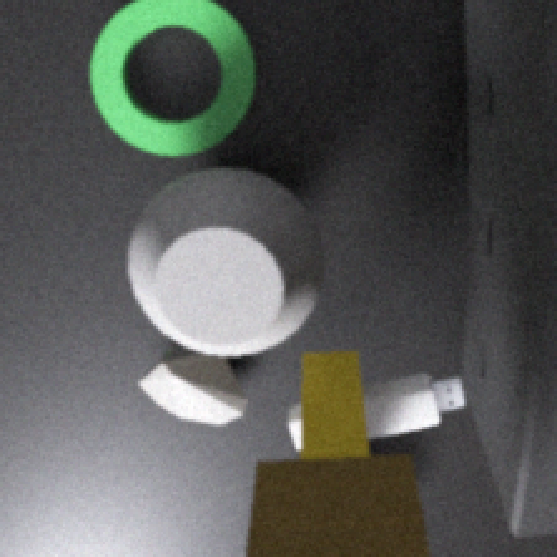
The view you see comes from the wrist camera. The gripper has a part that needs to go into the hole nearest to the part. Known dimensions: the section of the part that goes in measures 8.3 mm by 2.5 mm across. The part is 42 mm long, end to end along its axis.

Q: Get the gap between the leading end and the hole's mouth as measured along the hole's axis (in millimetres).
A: 4 mm
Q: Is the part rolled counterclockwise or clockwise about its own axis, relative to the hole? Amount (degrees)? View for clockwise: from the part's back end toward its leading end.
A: Can't tell exactly from this view: somewhere between 16° clockwise and 18° counterclockwise. A closer look or another angle would help.
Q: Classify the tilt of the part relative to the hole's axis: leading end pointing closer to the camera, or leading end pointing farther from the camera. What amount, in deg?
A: closer, 6°
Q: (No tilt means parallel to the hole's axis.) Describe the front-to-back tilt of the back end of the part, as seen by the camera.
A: Leaning away from the camera
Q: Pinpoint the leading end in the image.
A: [462, 390]
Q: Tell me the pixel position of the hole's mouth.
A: [483, 361]
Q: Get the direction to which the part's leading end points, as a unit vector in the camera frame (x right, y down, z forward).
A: [0.95, -0.24, -0.21]
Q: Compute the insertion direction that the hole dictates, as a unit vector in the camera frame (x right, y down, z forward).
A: [0.99, -0.05, -0.13]
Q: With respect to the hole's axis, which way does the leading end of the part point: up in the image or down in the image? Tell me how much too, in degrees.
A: up, 10°
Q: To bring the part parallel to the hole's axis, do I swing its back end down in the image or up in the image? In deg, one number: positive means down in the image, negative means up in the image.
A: -10
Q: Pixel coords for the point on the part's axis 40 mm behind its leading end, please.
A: [300, 428]
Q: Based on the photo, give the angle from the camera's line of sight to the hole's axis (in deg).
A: 77°
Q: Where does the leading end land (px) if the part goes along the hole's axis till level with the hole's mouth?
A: [479, 389]
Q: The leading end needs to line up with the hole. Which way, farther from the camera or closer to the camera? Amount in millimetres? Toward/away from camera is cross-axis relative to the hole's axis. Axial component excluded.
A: Unclear from this view: somewhere between 11 mm closer and 1 mm farther. A closer look or another angle would help.
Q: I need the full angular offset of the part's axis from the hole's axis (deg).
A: 12°
